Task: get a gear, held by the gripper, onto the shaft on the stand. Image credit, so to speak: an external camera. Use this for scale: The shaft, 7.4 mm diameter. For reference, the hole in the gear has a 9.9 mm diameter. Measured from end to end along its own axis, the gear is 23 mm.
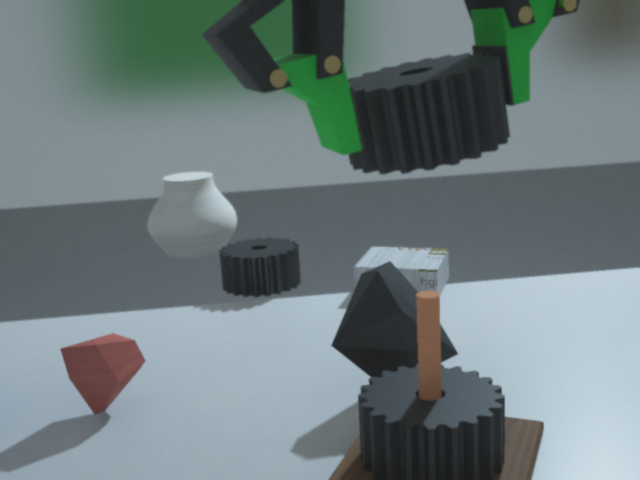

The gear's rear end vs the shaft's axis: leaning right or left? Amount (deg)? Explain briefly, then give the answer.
Leading end at (428, 149)
20 mm back along its center line: (417, 83)
If it were straight, that would be at (427, 81)
The difference has a component of 9.5 px left
At about 3.46 px/mm, that's 9.5 / 3.46 = 2.7 mm
Its rear end leans asin(2.7 / 20) = 8° that way, so its leading end points right
Answer: 8 degrees left
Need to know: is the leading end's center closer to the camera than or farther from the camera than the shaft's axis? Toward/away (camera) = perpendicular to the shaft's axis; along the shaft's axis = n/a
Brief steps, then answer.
Leading end at (428, 149), shaft at (428, 294)
Gap along the axis ≈ 46.8 mm
Pushed straight on, it lands at (432, 297)
Its miss has a component of 2.9 px closer to the camera
Scale that way ≈ 1.04 px/mm
Offset = 2.9 / 1.04 = 2.8 mm
Answer: closer
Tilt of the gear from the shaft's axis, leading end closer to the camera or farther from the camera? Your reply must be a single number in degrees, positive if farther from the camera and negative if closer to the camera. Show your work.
If it were straight, the gear would be seen about 82° from end-on
It's seen about 76° from end-on
Its rear end leans 82 - 76 = 6° closer to the camera, so its leading end points farther from the camera
Answer: 6
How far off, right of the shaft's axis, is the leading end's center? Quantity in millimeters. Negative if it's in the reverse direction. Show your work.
Leading end at (428, 149), shaft at (428, 294)
Gap along the axis ≈ 46.8 mm
Pushed straight on, it lands at (432, 297)
Its miss has a component of 4.1 px right
Scale that way ≈ 3.19 px/mm
Offset = 4.1 / 3.19 = 1.3 mm
Answer: 1.3
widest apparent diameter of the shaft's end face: 23 px
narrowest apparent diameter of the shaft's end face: 7 px
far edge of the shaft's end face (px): (427, 290)
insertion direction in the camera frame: [0.06, 0.97, 0.25]
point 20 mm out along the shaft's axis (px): (426, 233)
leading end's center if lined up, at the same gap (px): (424, 148)
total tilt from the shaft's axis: 10 degrees
